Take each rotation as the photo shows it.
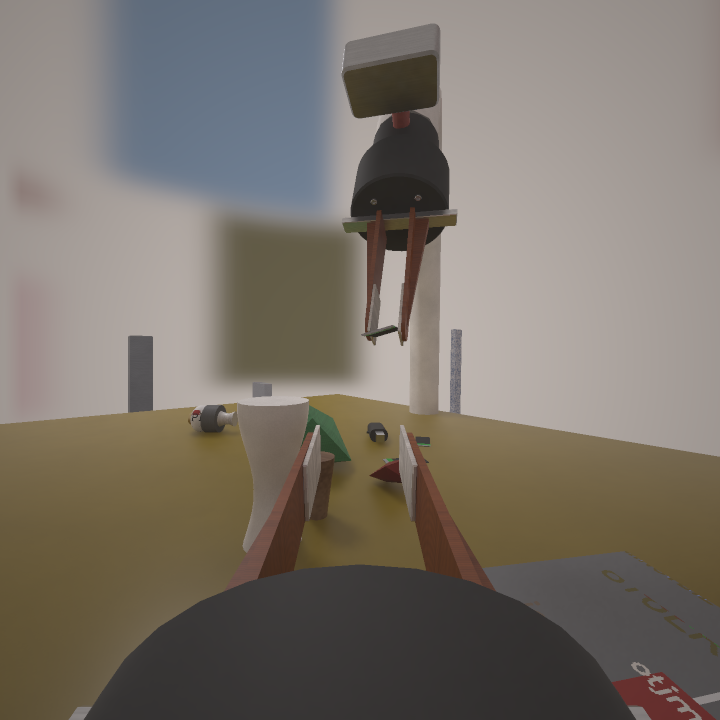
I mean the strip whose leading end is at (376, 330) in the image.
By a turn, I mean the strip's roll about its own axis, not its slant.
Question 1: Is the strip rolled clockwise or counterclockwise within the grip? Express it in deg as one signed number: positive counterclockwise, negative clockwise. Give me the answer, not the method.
17
